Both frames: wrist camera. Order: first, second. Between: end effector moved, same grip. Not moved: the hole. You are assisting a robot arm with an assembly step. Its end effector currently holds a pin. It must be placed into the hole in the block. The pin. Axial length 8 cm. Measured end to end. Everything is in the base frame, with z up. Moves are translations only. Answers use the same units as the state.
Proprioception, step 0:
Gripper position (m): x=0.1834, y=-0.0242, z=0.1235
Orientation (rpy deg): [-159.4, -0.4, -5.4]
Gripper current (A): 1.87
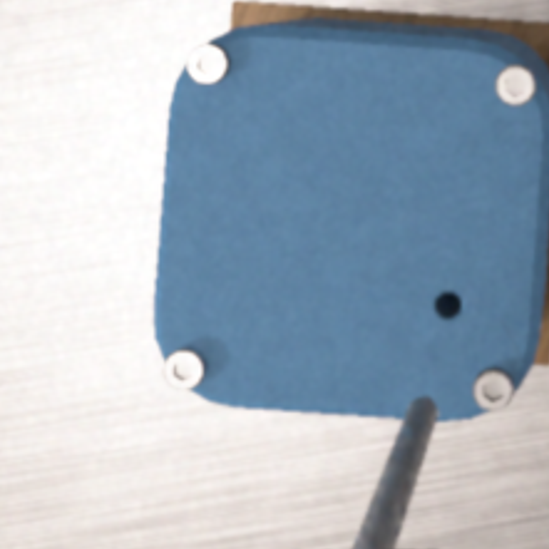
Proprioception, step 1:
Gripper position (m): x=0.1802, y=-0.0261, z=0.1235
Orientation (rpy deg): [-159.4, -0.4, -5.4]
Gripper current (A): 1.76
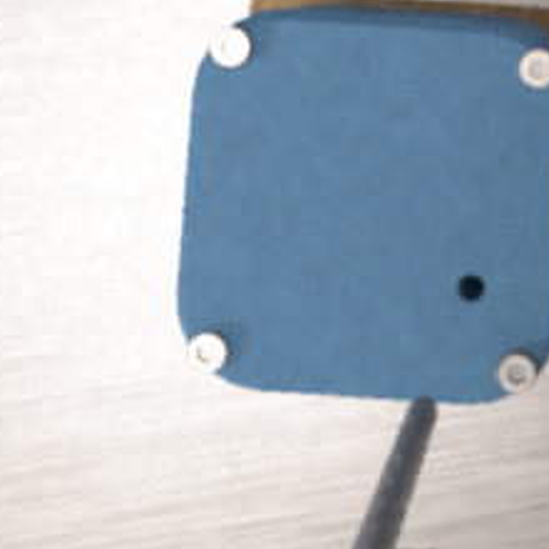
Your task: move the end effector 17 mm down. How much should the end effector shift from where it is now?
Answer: x=0.0000, y=0.0000, z=-0.0170
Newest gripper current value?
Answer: 1.76 A
